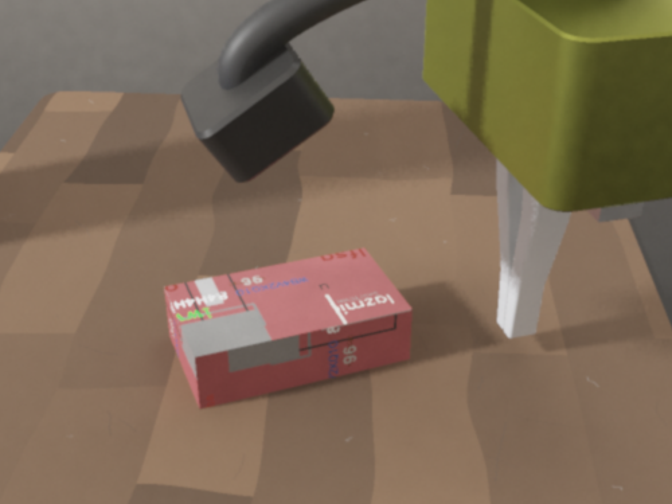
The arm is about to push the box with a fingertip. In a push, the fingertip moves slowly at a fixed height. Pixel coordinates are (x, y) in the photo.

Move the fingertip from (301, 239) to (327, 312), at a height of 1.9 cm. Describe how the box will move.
It slides, and turns clockwise by about 35° (seen from above).
